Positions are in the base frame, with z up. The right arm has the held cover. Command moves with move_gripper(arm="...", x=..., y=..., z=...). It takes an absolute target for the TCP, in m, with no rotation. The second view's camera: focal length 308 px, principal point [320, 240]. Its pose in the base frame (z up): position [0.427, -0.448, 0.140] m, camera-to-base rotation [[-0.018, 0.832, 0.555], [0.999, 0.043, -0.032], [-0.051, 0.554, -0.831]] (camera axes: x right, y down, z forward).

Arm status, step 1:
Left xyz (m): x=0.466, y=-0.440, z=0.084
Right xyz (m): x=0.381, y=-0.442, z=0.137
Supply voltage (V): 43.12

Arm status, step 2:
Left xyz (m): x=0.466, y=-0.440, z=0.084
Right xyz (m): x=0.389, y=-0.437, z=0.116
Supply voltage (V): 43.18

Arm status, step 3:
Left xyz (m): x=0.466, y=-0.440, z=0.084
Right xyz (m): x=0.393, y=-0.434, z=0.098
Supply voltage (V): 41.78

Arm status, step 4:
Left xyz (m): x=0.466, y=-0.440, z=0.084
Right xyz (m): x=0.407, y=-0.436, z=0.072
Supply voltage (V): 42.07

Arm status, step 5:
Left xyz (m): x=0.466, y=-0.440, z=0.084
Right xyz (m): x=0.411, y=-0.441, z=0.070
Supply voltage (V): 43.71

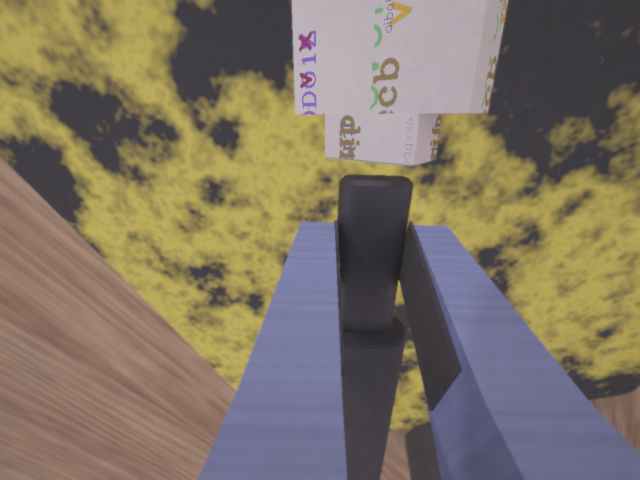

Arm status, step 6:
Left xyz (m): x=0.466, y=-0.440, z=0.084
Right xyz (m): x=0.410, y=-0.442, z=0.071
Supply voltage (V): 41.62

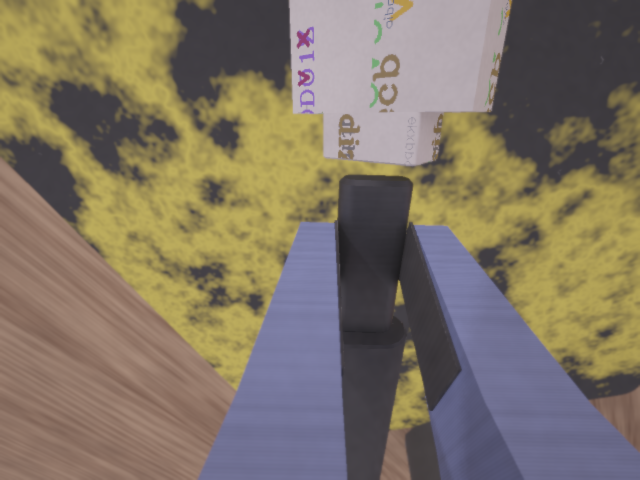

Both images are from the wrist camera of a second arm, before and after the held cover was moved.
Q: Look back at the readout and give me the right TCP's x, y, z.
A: x=0.410, y=-0.442, z=0.071
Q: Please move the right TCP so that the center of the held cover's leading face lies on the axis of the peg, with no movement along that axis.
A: move_gripper(arm="right", x=0.410, y=-0.442, z=0.073)
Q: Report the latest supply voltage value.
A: 41.62 V
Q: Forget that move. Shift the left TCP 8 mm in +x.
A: move_gripper(arm="left", x=0.474, y=-0.440, z=0.084)
